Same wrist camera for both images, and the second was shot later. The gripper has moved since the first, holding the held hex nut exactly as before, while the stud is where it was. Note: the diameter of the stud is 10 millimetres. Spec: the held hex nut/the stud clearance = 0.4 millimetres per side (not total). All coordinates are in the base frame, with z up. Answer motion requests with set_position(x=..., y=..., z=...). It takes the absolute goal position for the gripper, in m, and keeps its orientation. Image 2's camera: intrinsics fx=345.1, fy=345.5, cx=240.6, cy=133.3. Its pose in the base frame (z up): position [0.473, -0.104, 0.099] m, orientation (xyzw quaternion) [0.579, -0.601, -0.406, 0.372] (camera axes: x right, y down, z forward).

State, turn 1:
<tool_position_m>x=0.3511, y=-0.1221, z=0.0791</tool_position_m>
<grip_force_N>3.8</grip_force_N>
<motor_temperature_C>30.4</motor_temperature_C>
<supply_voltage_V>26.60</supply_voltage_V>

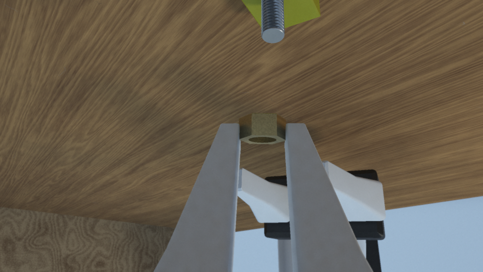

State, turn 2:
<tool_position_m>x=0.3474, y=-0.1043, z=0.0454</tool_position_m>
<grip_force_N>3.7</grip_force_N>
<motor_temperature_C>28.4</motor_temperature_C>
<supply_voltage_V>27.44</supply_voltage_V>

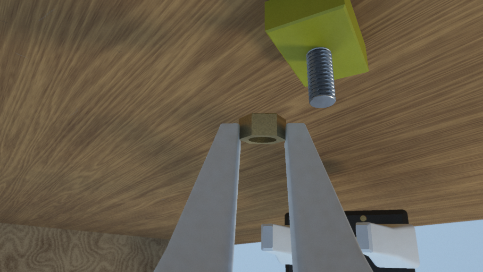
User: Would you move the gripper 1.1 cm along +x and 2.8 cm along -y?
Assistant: set_position(x=0.3584, y=-0.1323, z=0.0454)
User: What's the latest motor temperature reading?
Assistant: 28.4 C
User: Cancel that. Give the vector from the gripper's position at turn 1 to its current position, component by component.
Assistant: x=-0.0037, y=0.0178, z=-0.0337
